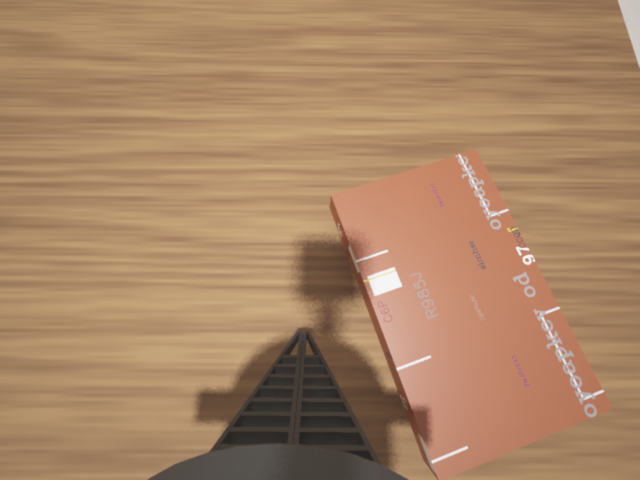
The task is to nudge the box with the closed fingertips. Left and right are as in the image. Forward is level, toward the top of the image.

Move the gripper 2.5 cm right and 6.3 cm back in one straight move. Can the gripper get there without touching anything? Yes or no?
Yes
